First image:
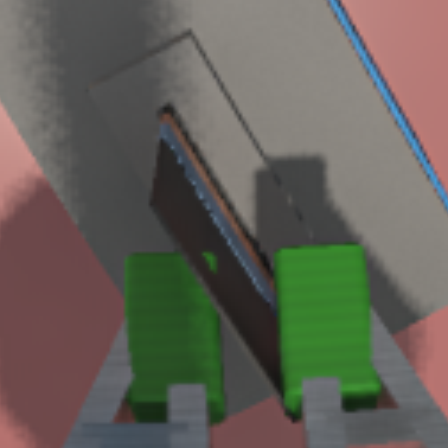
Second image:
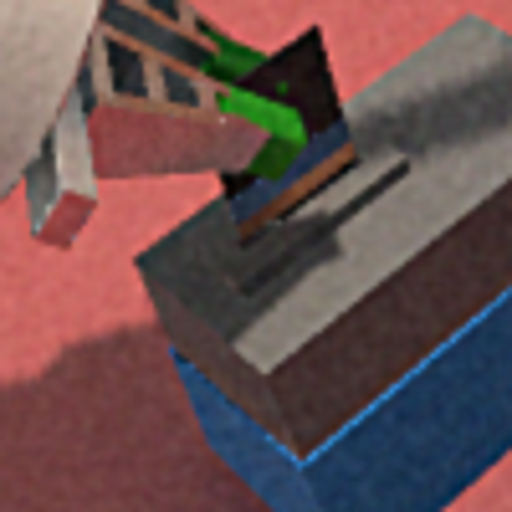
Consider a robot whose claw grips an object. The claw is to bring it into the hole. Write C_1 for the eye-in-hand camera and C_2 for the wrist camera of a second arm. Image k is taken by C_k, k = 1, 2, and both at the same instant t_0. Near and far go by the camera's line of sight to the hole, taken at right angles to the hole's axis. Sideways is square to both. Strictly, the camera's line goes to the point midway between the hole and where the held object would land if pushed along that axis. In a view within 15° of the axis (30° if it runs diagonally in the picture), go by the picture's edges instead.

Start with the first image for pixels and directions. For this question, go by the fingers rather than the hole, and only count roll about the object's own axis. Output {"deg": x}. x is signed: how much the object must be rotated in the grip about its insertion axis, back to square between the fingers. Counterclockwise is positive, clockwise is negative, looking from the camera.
{"deg": -26}
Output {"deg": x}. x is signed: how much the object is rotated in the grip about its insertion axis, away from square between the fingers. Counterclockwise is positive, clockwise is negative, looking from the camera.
{"deg": 26}
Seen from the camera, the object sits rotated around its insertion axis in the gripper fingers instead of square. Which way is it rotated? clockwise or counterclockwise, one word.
counterclockwise
